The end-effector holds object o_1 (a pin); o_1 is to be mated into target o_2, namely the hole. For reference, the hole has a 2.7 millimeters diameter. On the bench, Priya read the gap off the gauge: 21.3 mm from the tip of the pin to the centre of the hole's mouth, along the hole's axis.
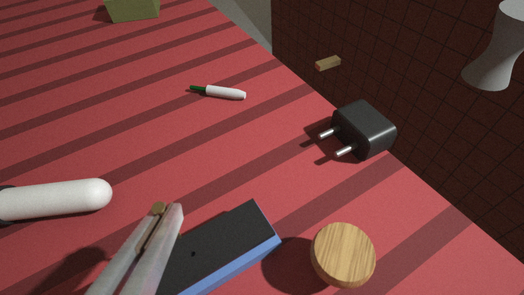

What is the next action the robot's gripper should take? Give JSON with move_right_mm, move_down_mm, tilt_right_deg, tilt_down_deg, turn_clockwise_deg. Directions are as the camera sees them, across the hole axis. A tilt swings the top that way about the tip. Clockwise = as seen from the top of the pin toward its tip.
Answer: {"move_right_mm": 0.1, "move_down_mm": -0.1, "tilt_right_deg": -1, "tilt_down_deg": 0, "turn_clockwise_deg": 0}
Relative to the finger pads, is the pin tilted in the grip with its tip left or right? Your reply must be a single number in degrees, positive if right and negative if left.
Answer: 0
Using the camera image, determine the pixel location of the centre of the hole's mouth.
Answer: (192, 253)
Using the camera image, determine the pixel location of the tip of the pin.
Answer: (180, 238)
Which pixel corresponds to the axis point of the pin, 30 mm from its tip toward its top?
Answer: (159, 208)
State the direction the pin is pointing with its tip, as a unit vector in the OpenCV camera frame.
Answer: [0.04, 0.62, 0.79]
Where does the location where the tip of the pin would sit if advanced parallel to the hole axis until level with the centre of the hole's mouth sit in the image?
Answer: (192, 254)
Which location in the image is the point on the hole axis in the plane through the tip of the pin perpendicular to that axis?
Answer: (181, 238)
